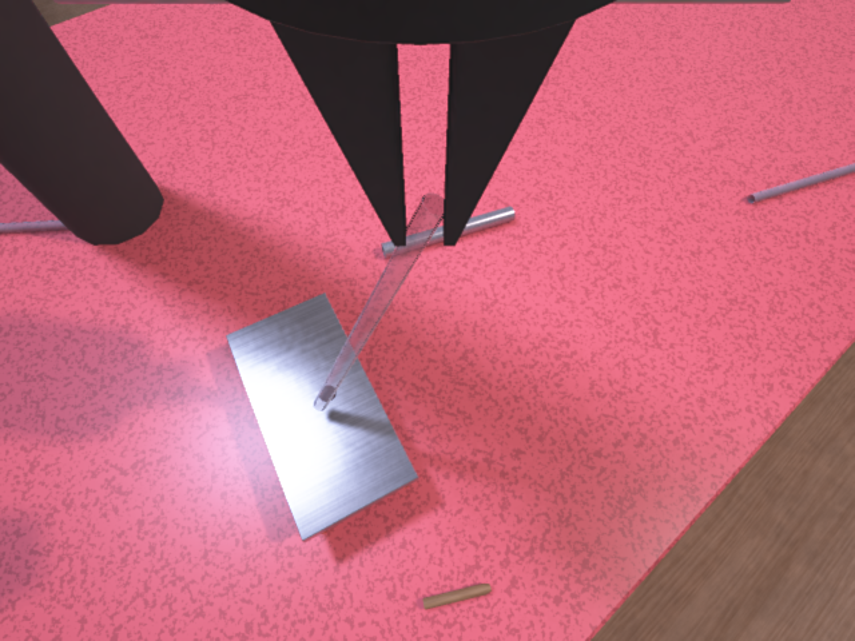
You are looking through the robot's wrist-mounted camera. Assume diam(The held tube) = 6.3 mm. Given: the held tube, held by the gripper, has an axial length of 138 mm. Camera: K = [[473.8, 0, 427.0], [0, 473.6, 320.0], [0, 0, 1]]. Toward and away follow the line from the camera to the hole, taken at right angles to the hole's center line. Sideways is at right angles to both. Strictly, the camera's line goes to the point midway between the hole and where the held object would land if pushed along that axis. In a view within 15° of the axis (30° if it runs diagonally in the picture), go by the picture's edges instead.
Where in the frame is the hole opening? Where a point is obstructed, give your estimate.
x=327, y=393
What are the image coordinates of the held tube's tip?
x=320, y=404
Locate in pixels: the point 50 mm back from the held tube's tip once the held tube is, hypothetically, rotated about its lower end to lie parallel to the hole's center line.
x=292, y=360
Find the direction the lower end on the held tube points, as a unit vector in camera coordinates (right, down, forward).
[-0.37, 0.46, 0.81]
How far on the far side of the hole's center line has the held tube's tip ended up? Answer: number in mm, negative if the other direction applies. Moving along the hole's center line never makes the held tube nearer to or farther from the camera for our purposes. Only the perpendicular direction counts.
-6.8
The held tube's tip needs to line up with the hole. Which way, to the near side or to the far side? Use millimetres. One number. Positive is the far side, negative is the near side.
6.8
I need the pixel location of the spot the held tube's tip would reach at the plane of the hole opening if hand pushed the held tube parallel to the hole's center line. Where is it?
x=324, y=411
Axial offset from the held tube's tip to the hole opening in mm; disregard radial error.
9.4 mm
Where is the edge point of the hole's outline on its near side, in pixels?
x=331, y=400
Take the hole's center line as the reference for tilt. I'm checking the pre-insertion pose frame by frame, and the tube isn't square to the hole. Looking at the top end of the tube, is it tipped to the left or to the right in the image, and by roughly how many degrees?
To the right, about 18.7°
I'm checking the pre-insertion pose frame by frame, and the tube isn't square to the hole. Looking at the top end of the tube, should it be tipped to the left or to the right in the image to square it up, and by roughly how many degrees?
To the left, about 18.7°
